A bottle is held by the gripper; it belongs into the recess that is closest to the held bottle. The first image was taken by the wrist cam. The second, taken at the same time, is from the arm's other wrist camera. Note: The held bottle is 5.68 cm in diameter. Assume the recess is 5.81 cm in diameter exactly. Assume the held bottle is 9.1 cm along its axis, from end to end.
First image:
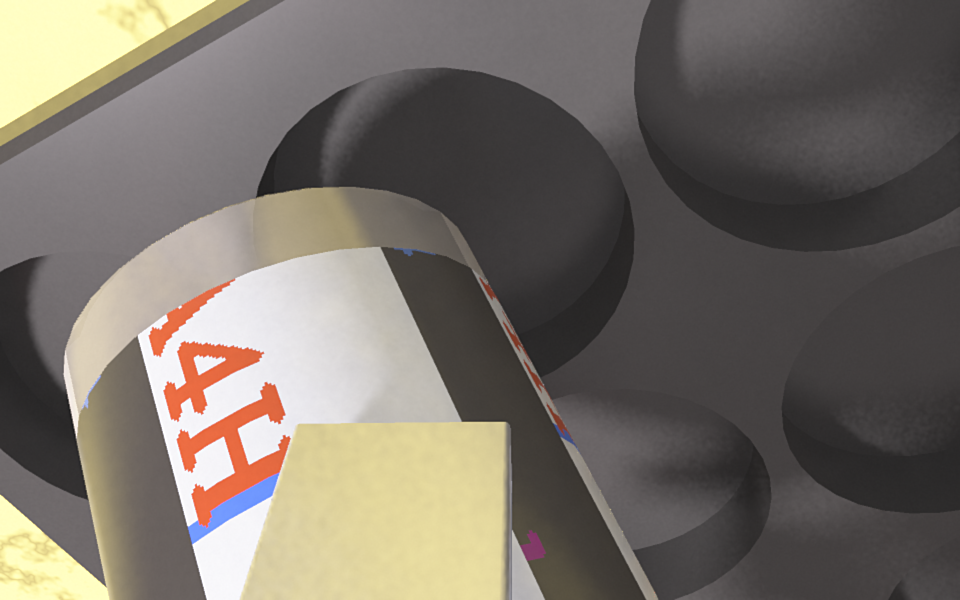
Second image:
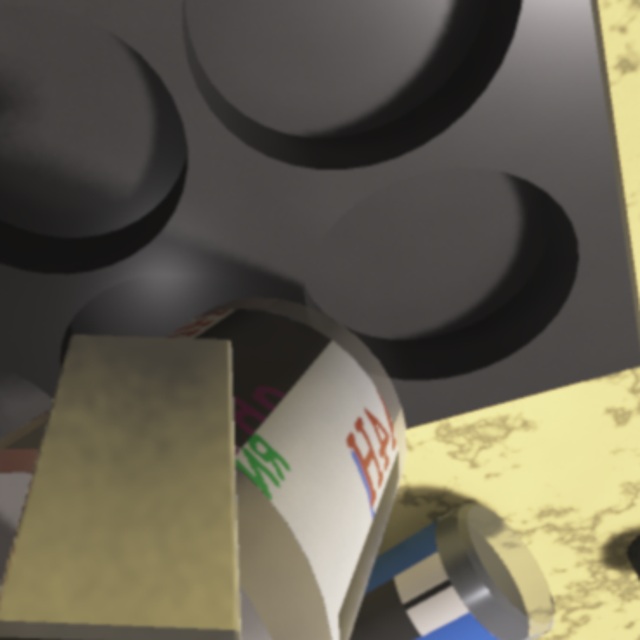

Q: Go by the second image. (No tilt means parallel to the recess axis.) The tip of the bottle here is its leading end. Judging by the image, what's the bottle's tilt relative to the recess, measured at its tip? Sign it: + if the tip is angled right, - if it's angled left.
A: 22.8°

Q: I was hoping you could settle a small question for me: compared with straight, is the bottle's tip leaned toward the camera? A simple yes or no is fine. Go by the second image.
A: No

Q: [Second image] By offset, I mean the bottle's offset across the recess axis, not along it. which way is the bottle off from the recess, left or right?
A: right

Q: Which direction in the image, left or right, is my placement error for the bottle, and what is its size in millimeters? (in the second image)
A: Right, 22 mm
